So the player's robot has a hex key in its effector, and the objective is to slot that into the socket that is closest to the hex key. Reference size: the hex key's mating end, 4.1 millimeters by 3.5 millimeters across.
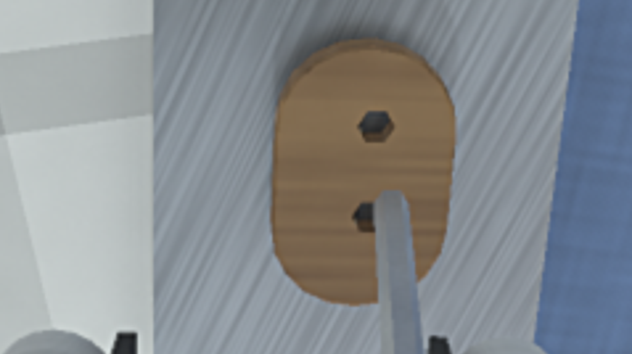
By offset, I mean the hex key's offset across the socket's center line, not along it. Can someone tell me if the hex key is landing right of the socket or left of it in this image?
It's landing left of it.
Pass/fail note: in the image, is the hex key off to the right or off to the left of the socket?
Off to the left
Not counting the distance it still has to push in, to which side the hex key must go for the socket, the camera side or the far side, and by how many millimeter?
To the camera side, 3.0 mm.
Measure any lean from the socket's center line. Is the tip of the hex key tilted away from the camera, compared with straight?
Yes
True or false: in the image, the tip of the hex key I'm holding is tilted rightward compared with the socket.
True
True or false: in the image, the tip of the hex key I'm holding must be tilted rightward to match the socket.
False
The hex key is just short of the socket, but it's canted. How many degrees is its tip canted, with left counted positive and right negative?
-5°
